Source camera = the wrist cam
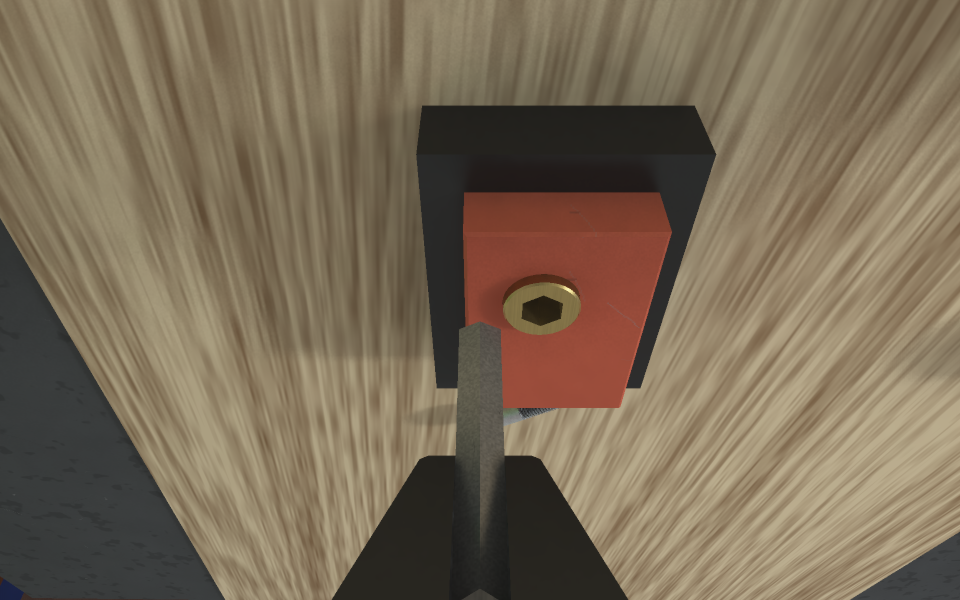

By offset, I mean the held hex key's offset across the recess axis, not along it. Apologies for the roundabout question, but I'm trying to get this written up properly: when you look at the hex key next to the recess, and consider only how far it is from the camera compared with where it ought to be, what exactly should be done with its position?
Move it farther from the camera
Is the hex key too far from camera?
No
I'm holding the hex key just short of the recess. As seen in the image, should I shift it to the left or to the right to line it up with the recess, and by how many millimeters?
To the right, 12 mm
